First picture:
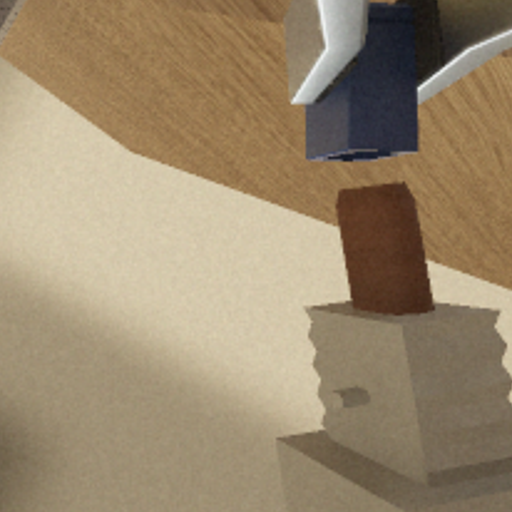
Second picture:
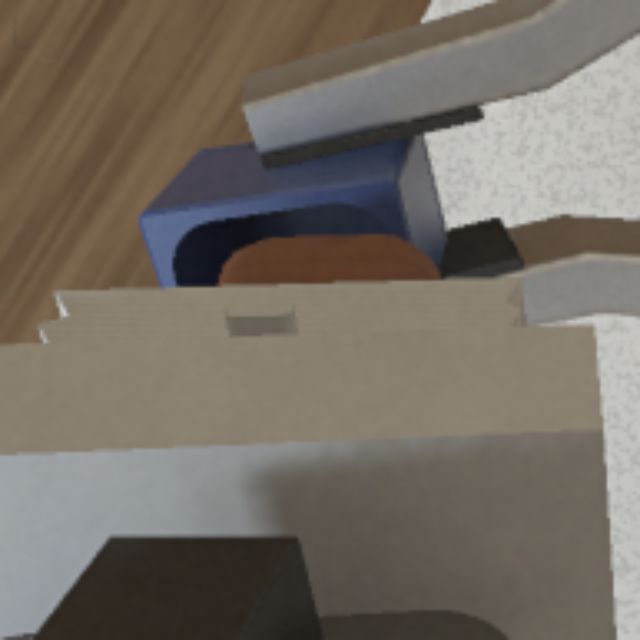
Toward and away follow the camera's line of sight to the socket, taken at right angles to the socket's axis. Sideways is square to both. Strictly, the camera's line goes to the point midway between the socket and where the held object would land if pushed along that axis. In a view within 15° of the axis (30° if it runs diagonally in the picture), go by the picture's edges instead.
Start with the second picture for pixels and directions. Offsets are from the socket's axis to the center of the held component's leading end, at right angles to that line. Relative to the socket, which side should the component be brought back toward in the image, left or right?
Left
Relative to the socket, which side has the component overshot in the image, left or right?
Right
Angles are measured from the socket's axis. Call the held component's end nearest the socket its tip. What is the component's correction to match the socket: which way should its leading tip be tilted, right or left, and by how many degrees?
Right, 5 degrees
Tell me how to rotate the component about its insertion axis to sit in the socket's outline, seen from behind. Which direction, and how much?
Counterclockwise, 7 degrees
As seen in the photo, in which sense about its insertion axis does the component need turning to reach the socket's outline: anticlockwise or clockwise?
anticlockwise
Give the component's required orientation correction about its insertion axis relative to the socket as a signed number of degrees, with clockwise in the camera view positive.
-7°
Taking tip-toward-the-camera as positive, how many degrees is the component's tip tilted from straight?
6 degrees
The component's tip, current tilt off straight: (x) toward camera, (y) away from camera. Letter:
x
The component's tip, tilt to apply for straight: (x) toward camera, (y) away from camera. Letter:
y
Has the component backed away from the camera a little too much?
No
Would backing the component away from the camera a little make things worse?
No
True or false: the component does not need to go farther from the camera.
False
